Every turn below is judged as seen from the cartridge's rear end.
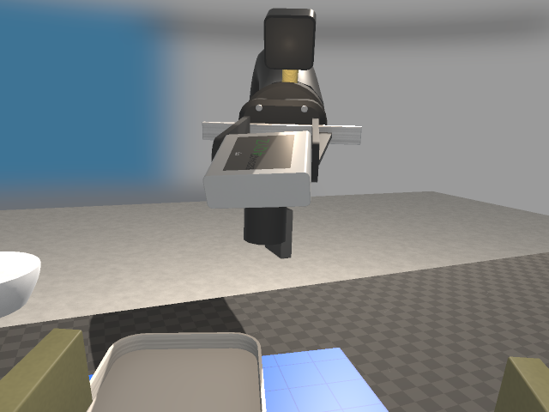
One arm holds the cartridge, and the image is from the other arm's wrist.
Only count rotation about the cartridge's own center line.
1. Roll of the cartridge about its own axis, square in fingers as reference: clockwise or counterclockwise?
Clockwise
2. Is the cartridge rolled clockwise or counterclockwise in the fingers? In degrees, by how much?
Clockwise, 5 degrees
